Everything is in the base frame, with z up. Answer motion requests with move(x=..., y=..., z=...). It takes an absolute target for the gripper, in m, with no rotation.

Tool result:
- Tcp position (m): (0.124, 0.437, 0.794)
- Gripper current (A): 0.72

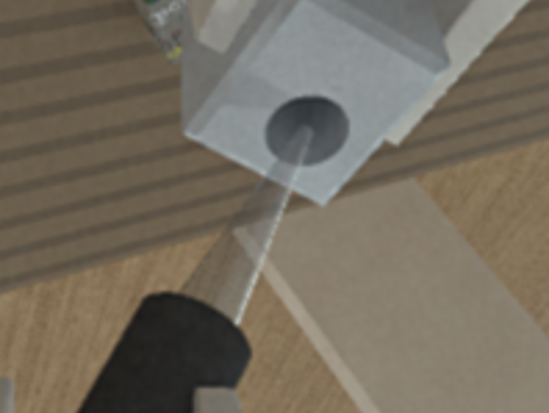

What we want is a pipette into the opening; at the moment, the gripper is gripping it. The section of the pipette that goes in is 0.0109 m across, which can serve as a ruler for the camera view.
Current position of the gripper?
(0.124, 0.437, 0.794)
